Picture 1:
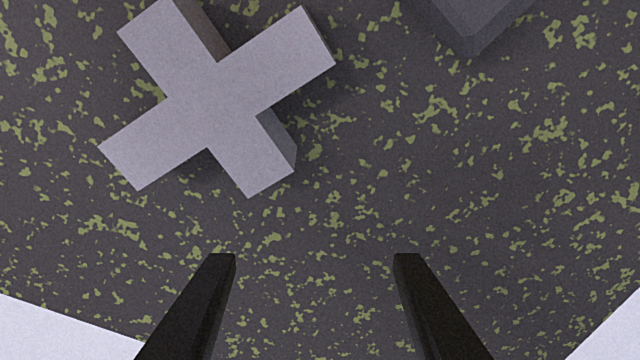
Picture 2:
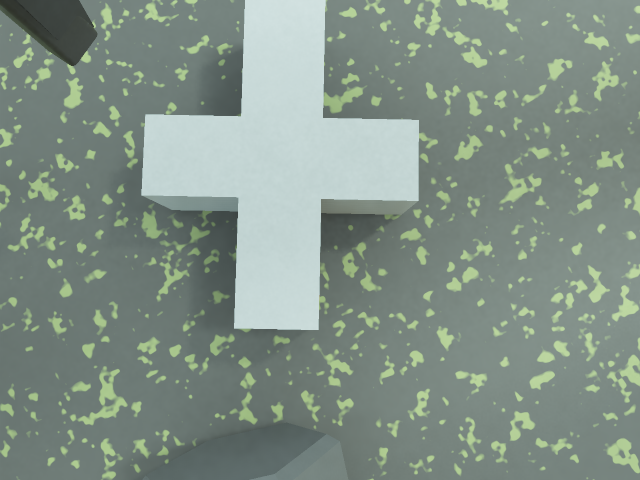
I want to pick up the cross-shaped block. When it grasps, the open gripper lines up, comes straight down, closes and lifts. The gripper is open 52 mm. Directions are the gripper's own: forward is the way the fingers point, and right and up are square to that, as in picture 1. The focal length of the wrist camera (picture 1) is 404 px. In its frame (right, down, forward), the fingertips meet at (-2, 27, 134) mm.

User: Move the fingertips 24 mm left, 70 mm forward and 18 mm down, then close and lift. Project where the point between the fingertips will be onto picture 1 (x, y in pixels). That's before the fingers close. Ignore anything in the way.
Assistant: (267, 209)

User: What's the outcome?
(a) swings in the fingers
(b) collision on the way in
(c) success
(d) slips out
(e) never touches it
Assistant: e

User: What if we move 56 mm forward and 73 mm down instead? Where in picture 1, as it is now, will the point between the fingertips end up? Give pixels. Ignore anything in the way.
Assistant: (314, 313)

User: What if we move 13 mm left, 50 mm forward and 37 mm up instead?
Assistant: (282, 113)
